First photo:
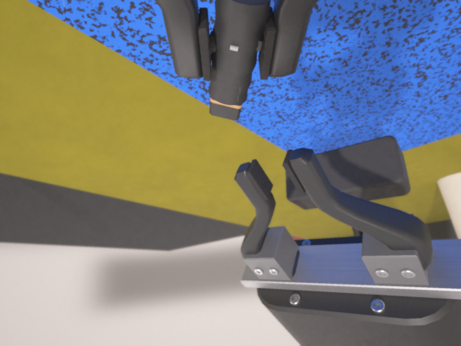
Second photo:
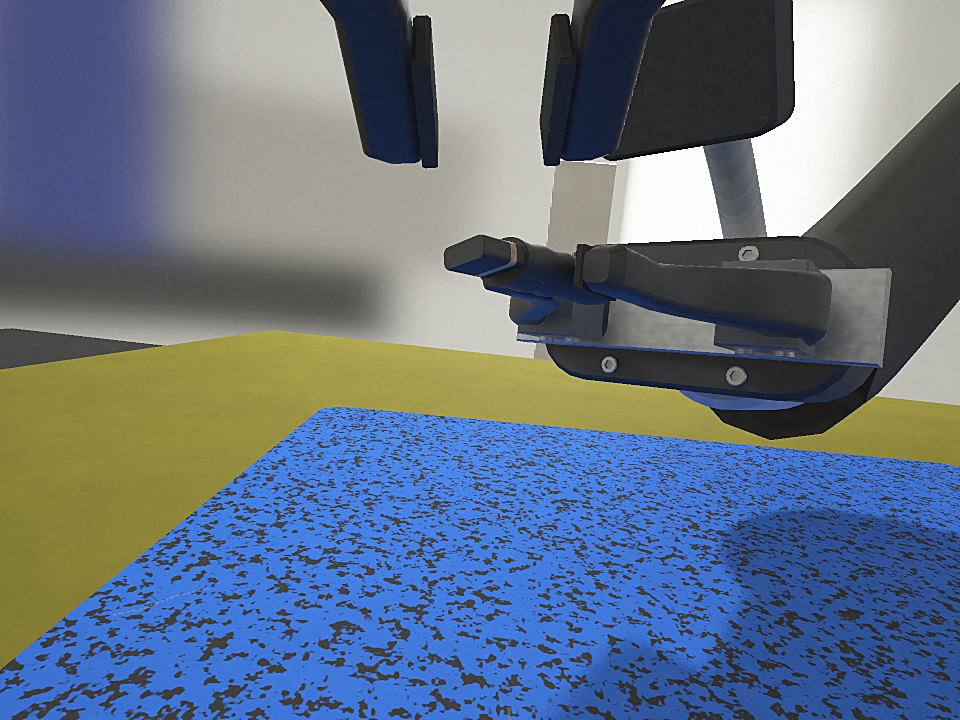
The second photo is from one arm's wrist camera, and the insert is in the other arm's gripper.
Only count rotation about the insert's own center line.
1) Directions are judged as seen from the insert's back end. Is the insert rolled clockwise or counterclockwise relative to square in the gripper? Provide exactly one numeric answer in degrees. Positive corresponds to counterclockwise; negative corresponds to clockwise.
-12
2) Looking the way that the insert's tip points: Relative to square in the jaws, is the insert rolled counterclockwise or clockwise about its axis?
clockwise
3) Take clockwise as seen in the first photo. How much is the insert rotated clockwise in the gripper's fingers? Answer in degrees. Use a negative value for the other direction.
12
